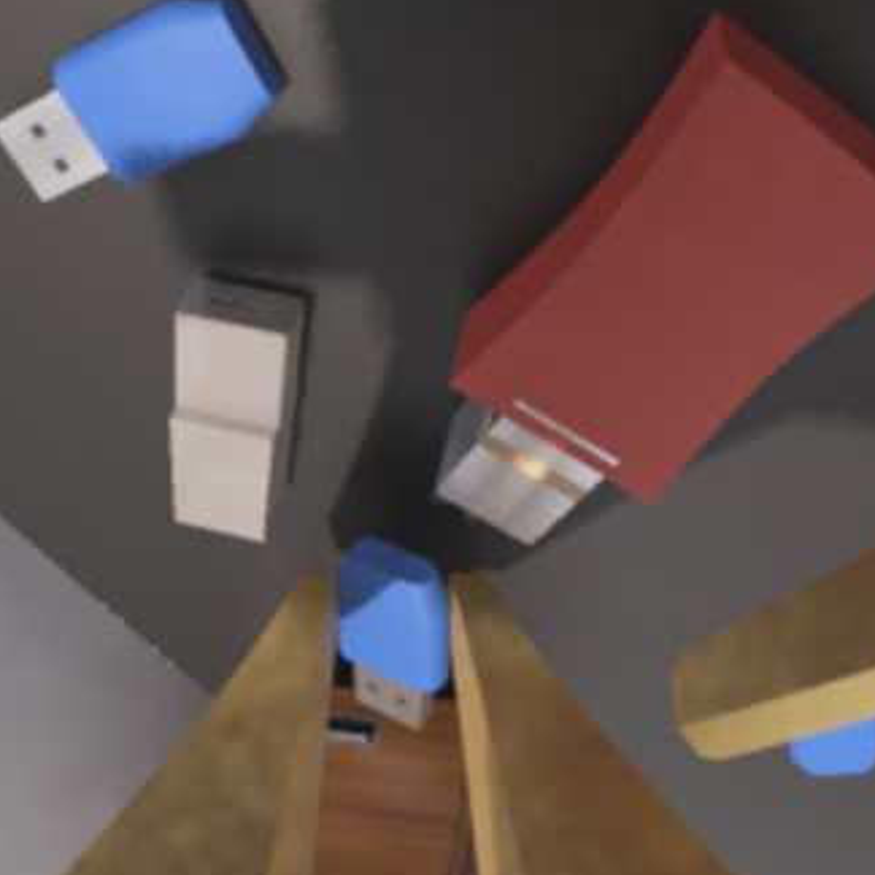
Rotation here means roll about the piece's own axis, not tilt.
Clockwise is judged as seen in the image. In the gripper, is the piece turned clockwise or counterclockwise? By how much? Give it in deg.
clockwise, 31.7 degrees

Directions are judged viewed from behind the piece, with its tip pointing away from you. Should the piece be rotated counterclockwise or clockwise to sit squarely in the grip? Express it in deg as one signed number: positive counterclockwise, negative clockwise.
31.7
